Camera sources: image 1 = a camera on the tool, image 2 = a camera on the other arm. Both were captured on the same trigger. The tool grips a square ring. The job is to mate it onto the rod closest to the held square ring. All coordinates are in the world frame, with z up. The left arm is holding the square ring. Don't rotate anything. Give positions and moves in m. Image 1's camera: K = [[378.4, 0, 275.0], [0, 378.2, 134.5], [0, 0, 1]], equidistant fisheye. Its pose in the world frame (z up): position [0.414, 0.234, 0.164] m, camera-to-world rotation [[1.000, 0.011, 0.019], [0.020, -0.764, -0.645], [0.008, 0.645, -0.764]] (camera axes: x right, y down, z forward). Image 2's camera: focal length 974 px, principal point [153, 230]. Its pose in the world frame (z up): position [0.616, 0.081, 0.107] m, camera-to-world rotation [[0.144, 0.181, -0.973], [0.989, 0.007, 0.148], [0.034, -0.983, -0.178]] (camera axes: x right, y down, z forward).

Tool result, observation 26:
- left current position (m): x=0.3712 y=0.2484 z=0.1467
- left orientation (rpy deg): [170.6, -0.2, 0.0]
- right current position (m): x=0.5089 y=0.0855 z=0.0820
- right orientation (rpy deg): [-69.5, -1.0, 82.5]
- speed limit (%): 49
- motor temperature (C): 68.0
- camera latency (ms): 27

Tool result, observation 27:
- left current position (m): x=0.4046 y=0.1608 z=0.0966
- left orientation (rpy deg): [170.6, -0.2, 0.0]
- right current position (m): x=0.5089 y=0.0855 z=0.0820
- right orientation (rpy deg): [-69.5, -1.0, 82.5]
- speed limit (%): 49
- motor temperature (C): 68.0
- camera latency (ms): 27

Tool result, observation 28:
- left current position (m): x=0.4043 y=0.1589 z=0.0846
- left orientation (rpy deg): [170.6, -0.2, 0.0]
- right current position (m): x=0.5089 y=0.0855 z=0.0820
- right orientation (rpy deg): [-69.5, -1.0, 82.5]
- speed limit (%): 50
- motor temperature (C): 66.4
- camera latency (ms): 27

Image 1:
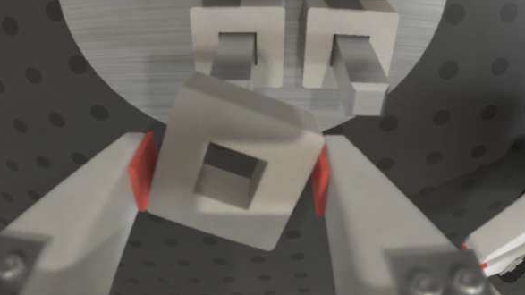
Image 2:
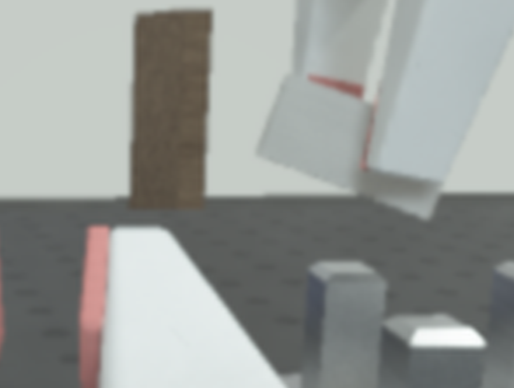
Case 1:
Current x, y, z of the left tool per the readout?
x=0.4043 y=0.1589 z=0.0846

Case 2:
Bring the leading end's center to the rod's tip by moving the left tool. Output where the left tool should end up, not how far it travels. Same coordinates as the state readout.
x=0.4012 y=0.1630 z=0.0648
